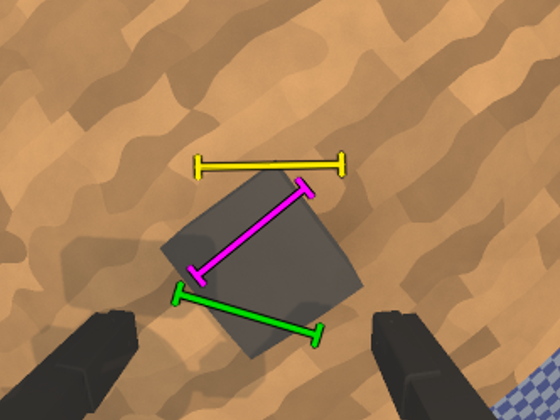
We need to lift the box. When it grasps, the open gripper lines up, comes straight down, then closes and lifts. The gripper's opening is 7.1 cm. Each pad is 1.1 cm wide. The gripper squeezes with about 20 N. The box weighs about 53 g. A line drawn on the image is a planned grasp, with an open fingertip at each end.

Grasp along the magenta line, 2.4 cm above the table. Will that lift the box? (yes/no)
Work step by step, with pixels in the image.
Open fingertips: [196, 275] and [304, 188]
Way in: clear.
The fingers overlap it by 2.6 cm from their tips.
Width at the pads: 6.3 cm
Once gripped, the pads press on it head-on.
Weight: about 53 g
Center of mass: [263, 254], 1.2 cm horizontally from the middle of where it's gripped
The pads can hold that.
Answer: yes
